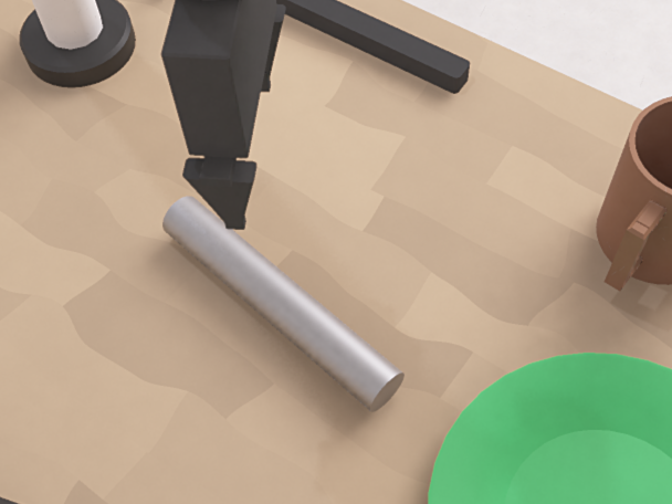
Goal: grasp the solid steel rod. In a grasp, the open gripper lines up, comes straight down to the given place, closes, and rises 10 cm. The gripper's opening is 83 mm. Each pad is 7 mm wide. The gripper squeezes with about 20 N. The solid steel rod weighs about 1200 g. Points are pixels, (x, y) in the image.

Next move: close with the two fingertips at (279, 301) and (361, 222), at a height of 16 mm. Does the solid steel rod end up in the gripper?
No.
